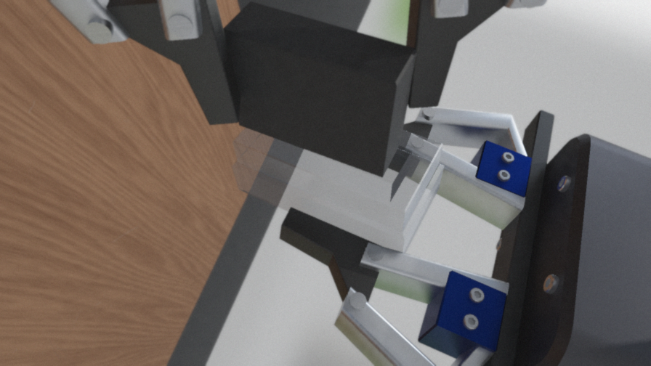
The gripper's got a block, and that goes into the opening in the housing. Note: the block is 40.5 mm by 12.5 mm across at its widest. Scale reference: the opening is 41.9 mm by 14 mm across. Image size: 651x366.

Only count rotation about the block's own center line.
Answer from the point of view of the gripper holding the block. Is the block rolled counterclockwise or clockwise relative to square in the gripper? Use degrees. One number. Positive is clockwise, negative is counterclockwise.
+29.0
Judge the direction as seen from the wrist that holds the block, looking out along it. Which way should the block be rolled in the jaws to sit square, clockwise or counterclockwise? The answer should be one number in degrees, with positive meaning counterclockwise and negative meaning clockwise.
+29.0
